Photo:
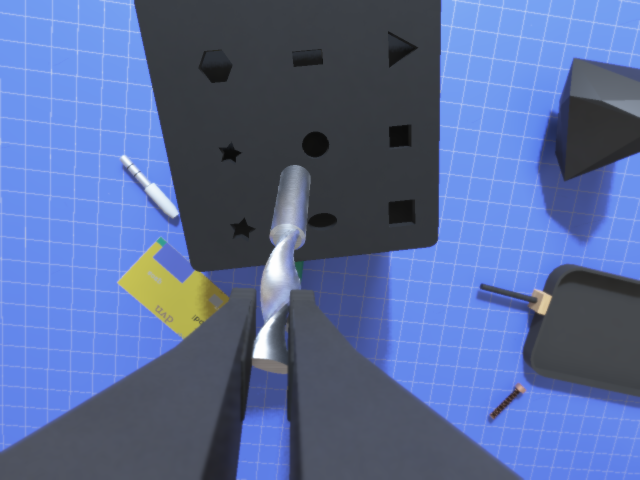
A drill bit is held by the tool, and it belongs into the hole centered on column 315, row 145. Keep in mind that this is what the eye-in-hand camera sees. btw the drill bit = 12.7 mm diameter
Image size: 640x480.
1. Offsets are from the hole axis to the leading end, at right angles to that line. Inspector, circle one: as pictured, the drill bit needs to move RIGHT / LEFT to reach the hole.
Right

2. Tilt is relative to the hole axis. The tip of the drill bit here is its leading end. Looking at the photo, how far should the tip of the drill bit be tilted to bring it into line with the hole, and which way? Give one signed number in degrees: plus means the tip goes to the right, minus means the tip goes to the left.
-5°

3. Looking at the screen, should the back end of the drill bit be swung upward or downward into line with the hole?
upward

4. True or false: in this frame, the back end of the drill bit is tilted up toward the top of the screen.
False

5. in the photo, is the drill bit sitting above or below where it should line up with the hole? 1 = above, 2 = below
2

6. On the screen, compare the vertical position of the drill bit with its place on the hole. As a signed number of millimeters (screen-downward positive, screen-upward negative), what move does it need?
-9.4 mm
